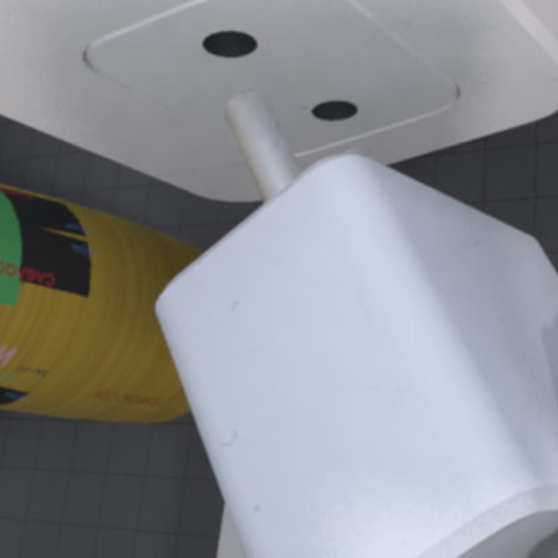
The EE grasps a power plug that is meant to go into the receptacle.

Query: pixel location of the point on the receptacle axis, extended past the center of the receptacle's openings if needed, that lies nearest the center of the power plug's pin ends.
x=288, y=126

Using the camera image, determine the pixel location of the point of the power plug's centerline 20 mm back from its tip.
x=378, y=284

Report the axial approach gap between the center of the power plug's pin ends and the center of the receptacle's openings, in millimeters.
5.4

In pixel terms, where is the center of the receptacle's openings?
x=286, y=80

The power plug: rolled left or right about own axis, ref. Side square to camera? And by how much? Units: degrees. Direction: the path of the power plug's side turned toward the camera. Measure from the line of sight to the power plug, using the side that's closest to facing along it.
24 degrees left

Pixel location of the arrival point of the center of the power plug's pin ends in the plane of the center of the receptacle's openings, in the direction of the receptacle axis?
x=299, y=85

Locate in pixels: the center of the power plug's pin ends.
x=301, y=130

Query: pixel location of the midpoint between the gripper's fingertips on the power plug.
x=460, y=411

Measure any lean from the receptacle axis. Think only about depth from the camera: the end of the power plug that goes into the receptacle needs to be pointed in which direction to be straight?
Toward the camera

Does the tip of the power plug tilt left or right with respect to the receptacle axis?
left

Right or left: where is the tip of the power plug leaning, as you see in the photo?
left

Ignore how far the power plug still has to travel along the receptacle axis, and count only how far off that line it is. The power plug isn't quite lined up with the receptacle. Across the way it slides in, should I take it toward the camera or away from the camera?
toward

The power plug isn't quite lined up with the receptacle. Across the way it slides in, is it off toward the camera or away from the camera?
away

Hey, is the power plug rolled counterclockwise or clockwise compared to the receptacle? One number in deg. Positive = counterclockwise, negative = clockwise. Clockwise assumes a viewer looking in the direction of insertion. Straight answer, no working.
2

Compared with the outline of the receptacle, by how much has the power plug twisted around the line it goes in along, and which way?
Anticlockwise, 2°.
